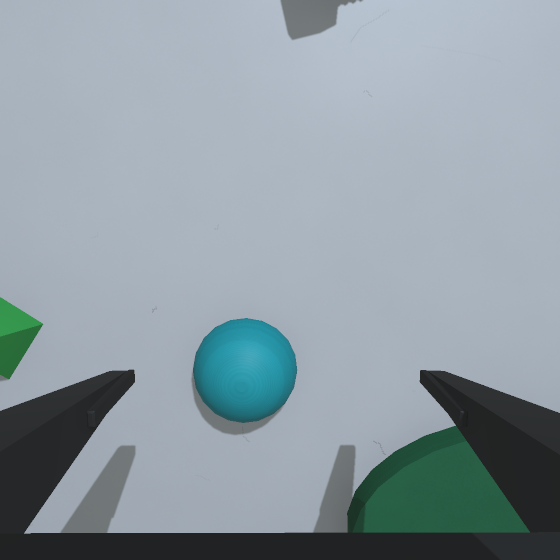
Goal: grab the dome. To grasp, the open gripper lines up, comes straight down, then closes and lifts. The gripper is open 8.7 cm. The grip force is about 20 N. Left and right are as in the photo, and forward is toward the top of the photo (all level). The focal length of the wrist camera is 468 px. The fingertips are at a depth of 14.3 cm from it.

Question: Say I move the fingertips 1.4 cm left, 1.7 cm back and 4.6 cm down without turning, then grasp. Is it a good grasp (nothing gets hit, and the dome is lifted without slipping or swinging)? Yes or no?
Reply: No

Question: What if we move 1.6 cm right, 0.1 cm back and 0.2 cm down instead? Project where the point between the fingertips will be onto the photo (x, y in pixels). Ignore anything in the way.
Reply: (328, 376)
